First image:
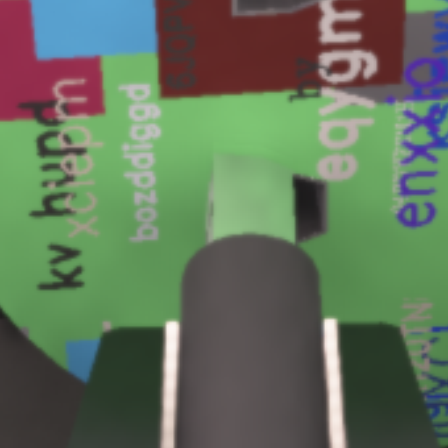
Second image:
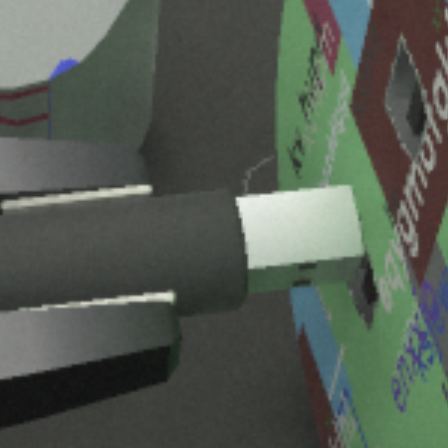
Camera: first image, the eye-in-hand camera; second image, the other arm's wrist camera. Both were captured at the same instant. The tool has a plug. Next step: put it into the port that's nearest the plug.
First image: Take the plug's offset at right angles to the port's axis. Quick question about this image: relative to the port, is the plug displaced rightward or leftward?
It's displaced leftward.
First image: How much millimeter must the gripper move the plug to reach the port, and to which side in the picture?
2.8 mm to the right
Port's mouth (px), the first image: (282, 210)
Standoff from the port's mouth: 0.4 mm
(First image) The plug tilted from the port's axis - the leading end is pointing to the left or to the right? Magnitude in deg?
4° right
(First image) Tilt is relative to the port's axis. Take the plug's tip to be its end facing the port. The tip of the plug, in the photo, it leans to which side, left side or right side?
right
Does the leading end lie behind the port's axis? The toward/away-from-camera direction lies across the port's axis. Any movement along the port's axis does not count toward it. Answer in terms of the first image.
No
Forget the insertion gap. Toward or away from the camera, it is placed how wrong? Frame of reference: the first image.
Too much toward the camera
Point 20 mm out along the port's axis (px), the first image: (306, 371)
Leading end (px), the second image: (353, 235)
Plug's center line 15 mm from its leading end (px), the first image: (250, 305)
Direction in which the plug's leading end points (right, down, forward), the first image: [-0.02, -0.56, 0.83]
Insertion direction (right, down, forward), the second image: [0.97, -0.19, 0.12]
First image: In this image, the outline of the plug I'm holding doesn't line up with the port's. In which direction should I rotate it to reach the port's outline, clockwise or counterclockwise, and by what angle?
Counterclockwise, 7°.
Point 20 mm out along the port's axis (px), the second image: (170, 315)
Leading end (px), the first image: (249, 187)
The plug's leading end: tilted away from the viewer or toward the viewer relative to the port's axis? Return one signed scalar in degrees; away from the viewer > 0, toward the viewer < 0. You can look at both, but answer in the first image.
+1
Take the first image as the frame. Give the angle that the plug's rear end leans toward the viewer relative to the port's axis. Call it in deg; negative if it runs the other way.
+1
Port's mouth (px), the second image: (361, 279)
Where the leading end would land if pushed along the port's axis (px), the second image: (357, 234)
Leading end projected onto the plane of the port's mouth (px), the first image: (248, 184)
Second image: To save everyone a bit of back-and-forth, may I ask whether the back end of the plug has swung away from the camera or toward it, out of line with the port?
Away
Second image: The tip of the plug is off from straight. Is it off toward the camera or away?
toward
